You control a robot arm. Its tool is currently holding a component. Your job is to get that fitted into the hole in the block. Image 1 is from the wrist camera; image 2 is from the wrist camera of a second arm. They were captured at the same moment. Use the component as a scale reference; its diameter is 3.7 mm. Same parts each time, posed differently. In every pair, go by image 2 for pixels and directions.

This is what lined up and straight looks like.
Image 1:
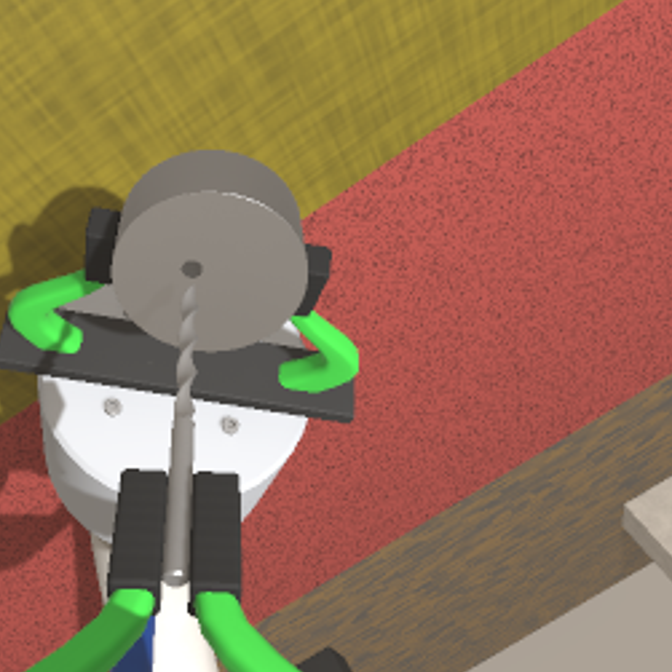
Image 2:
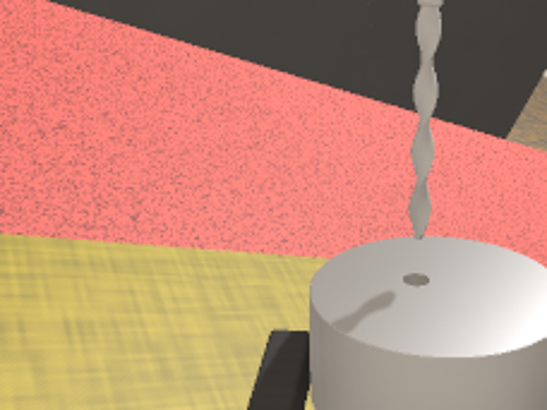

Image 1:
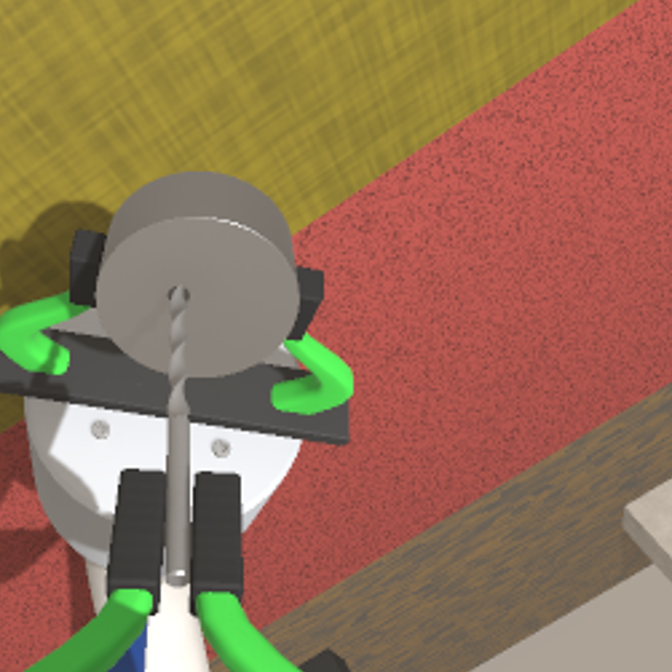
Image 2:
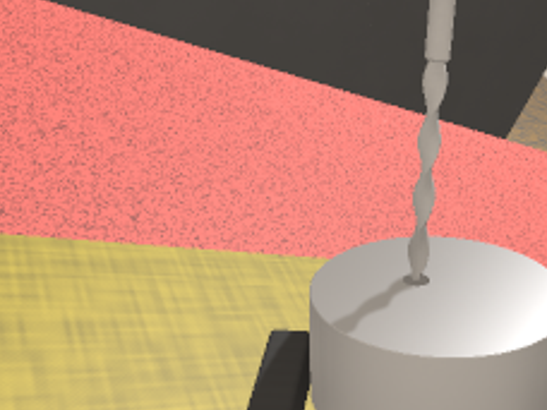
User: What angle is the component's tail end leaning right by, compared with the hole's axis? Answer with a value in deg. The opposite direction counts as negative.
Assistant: 2
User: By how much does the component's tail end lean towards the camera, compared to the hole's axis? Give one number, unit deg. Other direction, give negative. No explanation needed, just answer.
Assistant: 0
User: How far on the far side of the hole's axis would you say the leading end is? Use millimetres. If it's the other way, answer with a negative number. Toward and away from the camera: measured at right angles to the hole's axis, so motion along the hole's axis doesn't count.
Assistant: 1.1
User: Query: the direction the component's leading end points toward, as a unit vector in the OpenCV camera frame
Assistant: [-0.10, 0.94, 0.34]

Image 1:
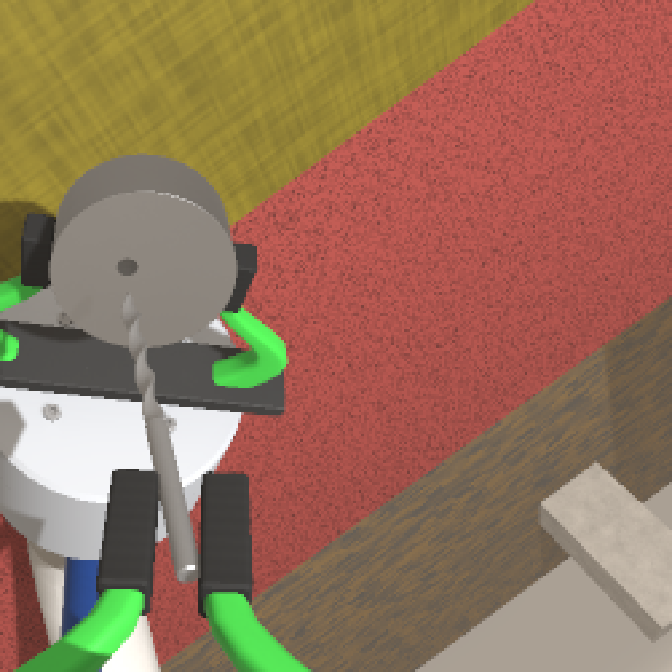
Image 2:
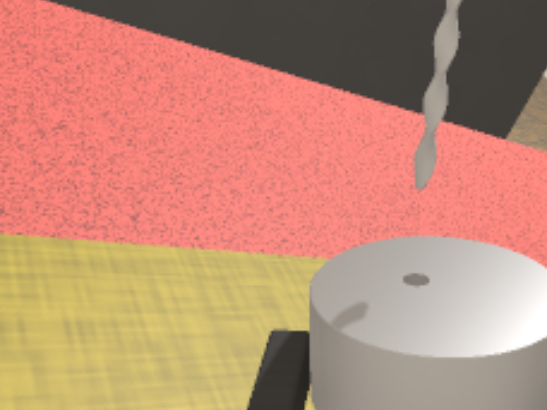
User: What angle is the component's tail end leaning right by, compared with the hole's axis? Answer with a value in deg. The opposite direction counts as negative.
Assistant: 7
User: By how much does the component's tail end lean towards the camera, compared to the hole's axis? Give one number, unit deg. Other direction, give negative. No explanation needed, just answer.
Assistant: -1
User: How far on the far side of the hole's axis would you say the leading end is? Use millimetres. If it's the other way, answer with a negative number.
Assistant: 2.1
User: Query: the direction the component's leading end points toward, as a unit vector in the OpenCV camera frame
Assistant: [-0.18, 0.93, 0.32]

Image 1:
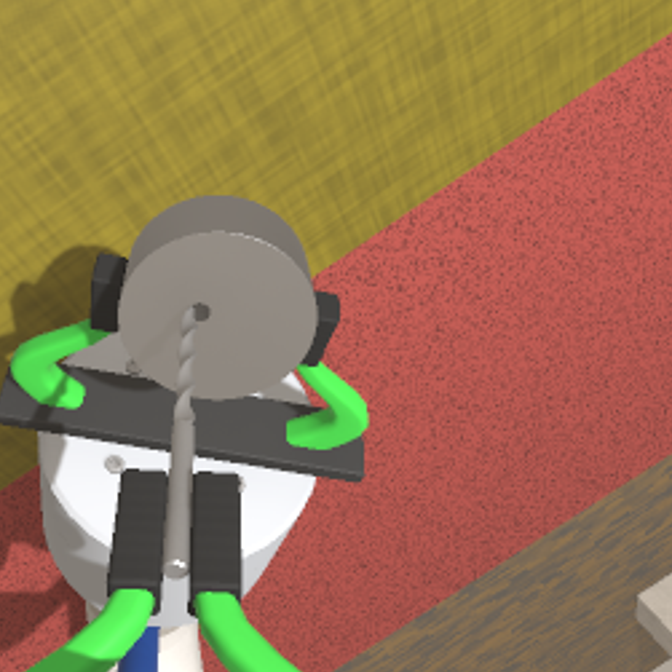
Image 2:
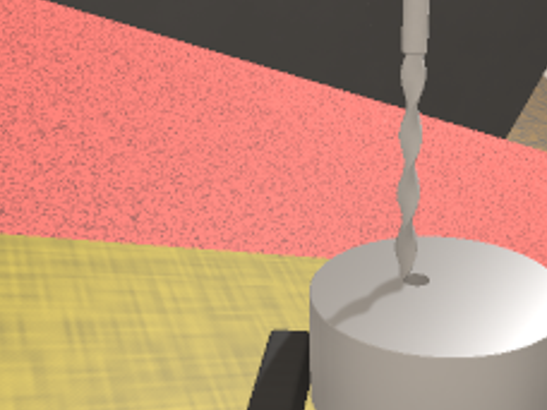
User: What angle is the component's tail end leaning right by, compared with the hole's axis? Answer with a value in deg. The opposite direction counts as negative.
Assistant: 0
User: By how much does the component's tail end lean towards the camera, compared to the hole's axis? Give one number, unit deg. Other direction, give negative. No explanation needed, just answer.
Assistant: 0
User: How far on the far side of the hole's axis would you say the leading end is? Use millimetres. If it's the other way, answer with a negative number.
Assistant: 0.1
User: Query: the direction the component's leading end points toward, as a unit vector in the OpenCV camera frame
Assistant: [-0.06, 0.94, 0.34]
